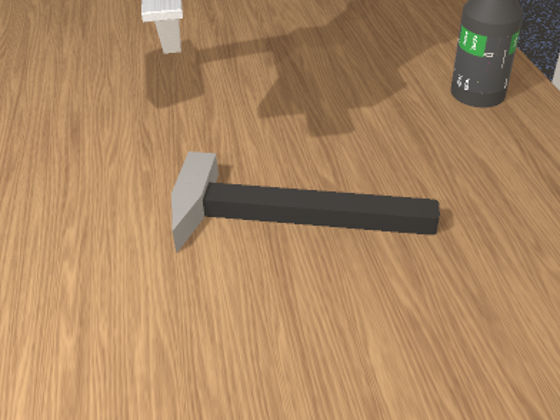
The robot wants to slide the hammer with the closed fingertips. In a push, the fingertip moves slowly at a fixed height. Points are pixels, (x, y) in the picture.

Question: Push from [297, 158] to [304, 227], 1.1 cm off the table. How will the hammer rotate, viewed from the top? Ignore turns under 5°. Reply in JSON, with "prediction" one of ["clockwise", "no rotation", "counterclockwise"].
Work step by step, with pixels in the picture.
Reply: In the picture, it goes mostly down.
The center of mass is at [207, 194].
The push's line passes right of the center of mass.
Pushing down, right of the center of mass, turns it clockwise.
Answer: {"prediction": "clockwise"}
